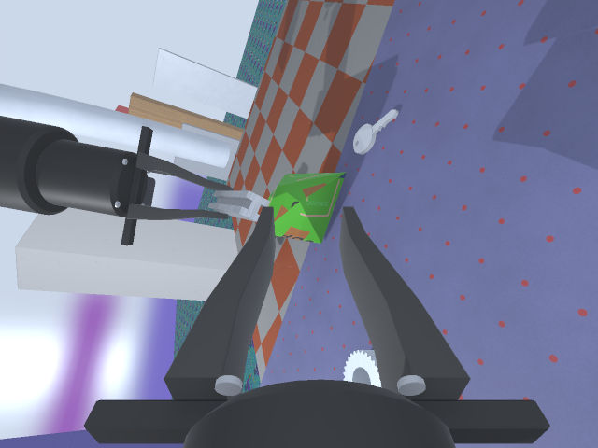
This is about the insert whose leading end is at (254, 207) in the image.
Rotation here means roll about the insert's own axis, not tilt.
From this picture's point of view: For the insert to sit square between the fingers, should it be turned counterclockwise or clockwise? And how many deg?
13.6° counterclockwise
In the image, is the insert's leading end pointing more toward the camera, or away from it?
toward
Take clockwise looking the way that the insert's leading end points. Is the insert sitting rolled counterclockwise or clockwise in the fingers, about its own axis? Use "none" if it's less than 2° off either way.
counterclockwise
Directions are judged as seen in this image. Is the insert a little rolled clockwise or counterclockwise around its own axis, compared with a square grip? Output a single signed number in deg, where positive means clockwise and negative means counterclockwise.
13.6
